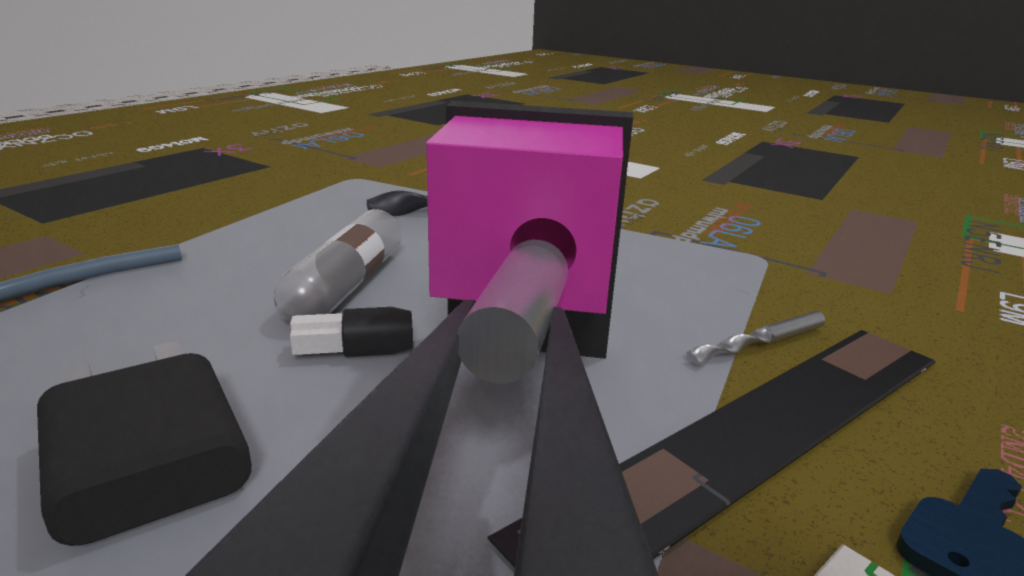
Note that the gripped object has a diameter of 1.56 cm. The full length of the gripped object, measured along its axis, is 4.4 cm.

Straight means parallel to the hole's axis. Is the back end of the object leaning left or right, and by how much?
Left, 4°
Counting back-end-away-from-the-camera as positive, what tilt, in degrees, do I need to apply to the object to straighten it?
4 degrees
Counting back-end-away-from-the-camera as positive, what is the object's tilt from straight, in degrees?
-4 degrees
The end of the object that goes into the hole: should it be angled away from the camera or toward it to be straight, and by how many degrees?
Toward the camera, 4°
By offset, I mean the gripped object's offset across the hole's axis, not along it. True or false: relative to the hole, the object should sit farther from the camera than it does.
False
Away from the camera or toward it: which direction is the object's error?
Away from the camera.
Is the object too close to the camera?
No.
